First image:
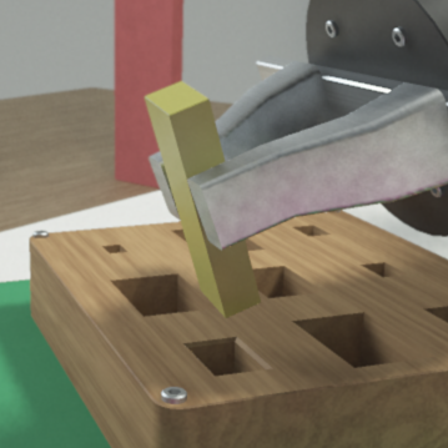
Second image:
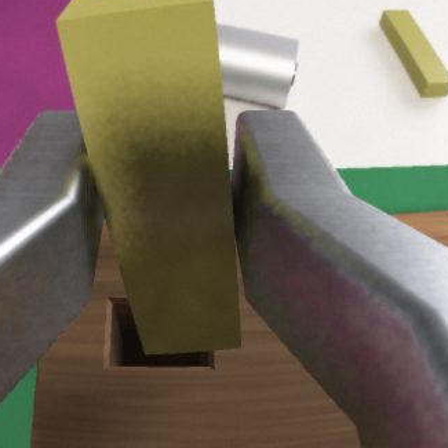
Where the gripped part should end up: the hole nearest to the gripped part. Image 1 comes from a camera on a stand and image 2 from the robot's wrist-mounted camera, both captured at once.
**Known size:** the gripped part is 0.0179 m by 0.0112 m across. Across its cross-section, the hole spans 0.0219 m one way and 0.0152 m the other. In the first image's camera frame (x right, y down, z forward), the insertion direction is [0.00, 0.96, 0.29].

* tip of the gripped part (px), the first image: (230, 296)
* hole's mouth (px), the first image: (226, 355)
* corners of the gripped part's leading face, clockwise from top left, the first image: (200, 291), (234, 276), (261, 303), (226, 319)
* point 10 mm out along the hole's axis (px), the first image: (227, 323)
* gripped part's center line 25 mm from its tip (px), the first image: (210, 224)
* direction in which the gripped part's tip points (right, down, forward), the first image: [0.28, 0.83, 0.49]
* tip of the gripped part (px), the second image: (192, 329)
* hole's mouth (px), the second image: (159, 333)
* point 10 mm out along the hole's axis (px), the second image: (158, 320)
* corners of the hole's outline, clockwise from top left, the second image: (111, 301), (207, 302), (209, 365), (108, 364)
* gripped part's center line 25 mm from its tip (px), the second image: (177, 236)
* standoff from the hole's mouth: 15.1 mm
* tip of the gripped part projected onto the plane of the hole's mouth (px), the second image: (189, 348)
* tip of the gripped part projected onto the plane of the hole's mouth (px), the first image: (228, 345)
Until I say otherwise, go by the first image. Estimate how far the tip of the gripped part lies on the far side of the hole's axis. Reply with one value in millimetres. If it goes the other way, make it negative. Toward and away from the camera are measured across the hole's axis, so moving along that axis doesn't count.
7.6
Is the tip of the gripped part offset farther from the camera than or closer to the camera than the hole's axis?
farther
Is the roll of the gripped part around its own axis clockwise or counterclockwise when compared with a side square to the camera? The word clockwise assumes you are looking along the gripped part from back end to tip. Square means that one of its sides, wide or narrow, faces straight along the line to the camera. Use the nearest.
counterclockwise
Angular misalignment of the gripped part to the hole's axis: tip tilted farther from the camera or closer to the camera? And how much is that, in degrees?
15 degrees farther
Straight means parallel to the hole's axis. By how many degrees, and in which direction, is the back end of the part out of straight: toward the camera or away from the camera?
15°, toward the camera
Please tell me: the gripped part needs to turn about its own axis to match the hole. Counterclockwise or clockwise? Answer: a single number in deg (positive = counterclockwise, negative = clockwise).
0
